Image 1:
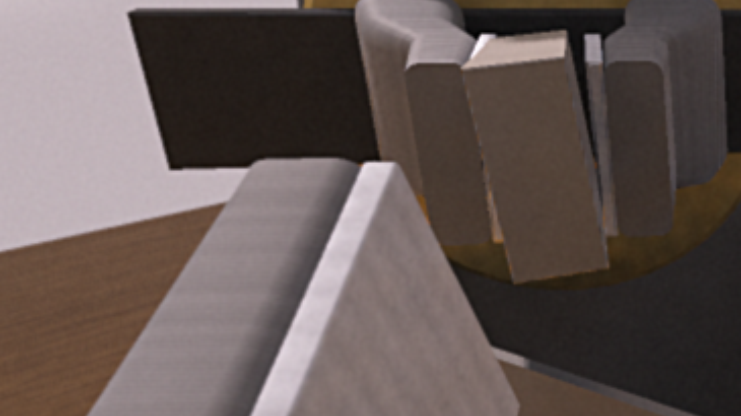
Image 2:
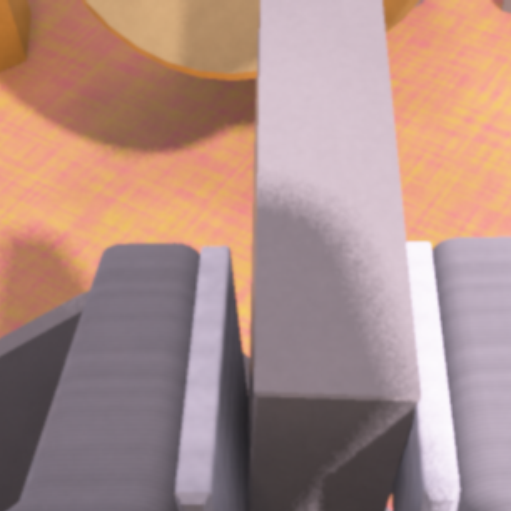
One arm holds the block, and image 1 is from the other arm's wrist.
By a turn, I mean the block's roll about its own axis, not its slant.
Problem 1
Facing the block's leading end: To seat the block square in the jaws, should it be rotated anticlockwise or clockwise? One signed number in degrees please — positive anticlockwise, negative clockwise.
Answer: -6
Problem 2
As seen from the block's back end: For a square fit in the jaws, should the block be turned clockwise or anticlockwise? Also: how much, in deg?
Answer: Anticlockwise, 6°
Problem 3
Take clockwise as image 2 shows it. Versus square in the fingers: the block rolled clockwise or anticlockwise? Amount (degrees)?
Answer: Clockwise, 6°
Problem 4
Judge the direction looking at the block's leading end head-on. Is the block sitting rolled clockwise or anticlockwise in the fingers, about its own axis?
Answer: Anticlockwise
